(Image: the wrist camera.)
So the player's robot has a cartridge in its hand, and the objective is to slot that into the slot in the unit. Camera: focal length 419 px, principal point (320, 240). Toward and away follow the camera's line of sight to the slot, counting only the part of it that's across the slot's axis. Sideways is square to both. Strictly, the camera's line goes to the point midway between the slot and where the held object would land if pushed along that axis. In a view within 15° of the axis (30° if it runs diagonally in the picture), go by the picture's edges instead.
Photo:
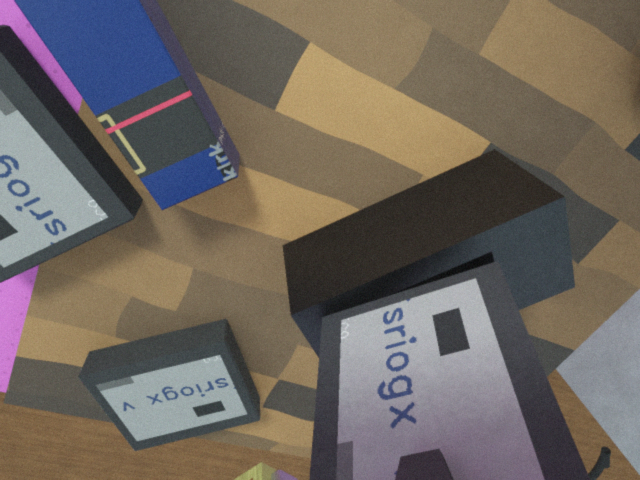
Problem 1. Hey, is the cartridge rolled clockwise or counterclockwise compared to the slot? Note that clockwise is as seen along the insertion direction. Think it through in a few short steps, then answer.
Across its leading end, its midline runs from (334, 327) to (500, 276)
Matched to the slot, that would run from (331, 323) to (502, 282)
So it's rolled about 5° counterclockwise
Answer: Counterclockwise
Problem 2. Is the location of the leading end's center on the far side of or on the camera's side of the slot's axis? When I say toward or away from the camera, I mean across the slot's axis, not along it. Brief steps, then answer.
Leading end at (411, 304), slot at (412, 306)
Gap along the axis ≈ 6.6 mm
Pushed straight in, it lands at (405, 291)
Its miss has a component of 16.3 px towards the camera
Scale that way ≈ 2.12 px/mm
Offset = 16.3 / 2.12 = 7.7 mm
Answer: Camera's side
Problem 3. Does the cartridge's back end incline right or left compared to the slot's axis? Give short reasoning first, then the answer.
Leading end at (411, 304)
30 mm back along its center line: (423, 383)
If it were straight, that would be at (447, 375)
The difference has a component of 25.0 px left
At about 3.71 px/mm, that's 25.0 / 3.71 = 6.7 mm
Its back end leans asin(6.7 / 30) = 13° that way, so its leading end points right
Answer: Left
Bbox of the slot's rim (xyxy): [322, 251, 501, 355]
